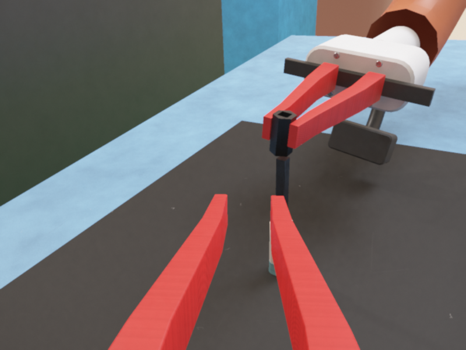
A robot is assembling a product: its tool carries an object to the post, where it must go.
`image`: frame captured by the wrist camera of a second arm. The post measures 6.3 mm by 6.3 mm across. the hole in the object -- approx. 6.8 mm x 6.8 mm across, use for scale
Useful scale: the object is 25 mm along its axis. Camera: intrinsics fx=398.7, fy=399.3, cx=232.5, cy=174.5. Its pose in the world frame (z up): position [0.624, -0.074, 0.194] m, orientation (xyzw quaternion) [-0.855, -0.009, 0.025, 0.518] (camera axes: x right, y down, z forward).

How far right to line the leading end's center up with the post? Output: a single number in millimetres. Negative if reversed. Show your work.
Leading end at [280, 151], post at [283, 158]
Gap along the axis ≈ 3.6 mm
Pushed straight on, it lands at [280, 157]
Its miss has a component of 2.4 px left
Scale that way ≈ 1.64 px/mm
Offset = 2.4 / 1.64 = 1.5 mm
Final answer: 1.5
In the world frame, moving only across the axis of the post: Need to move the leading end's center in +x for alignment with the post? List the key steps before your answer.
Move right ≈ 1.4 mm, along [1.00, -0.08, 0.00]
Move away from the camera ≈ -1.1 mm, along [0.08, 1.00, 0.00]
x: 1.4 × 1.0 + -1.1 × 0.08 = 1.3 mm
Final answer: yes
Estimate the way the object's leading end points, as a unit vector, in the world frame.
[-0.07, 0.08, -0.99]
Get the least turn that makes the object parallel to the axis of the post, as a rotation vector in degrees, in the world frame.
[-4, -4, 0]
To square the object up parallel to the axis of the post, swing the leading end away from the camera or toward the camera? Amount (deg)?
4° toward
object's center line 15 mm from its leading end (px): [283, 129]
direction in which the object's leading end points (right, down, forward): [-0.03, 0.85, 0.53]
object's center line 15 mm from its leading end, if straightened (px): [281, 128]
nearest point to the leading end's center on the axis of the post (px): [283, 152]
